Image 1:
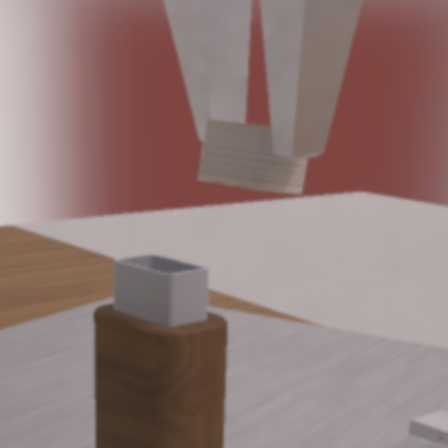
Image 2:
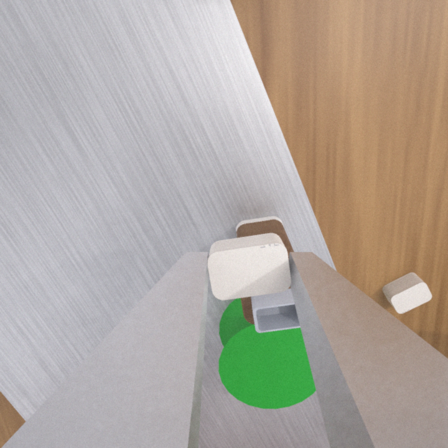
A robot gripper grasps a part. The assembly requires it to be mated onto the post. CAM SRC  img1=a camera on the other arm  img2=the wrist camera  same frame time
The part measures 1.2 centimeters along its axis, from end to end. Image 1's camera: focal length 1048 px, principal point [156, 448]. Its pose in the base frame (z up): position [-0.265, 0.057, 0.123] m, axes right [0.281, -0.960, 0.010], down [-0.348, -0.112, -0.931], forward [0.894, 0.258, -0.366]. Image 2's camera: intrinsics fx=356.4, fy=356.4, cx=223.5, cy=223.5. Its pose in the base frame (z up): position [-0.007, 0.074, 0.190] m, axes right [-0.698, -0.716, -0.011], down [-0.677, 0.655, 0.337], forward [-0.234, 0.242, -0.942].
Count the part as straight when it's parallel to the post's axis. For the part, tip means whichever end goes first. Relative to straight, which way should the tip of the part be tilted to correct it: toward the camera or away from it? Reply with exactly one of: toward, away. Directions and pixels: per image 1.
away
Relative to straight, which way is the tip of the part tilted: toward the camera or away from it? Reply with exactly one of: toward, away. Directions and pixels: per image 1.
toward
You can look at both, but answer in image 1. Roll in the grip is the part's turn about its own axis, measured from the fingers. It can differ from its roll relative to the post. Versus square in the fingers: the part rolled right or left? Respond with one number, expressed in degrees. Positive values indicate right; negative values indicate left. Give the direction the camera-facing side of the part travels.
9
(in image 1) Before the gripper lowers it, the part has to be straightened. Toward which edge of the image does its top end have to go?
Left
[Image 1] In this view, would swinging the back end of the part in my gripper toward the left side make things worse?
No
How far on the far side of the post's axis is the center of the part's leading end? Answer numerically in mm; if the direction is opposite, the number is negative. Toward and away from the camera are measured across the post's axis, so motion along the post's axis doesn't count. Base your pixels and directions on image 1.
25.6
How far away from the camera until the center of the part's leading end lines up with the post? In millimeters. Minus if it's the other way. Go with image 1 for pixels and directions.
-25.6
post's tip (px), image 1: [160, 263]
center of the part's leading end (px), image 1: [248, 187]
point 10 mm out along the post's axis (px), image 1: [161, 211]
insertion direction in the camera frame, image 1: [-0.01, 0.93, 0.37]
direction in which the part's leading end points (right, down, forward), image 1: [-0.13, 0.95, 0.28]
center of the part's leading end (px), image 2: [247, 258]
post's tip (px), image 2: [279, 317]
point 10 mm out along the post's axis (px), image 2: [283, 335]
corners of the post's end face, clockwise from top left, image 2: [252, 308], [303, 301], [306, 326], [256, 333]
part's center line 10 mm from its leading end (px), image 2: [248, 269]
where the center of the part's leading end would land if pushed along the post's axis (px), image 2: [245, 243]
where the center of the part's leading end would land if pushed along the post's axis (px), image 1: [246, 241]
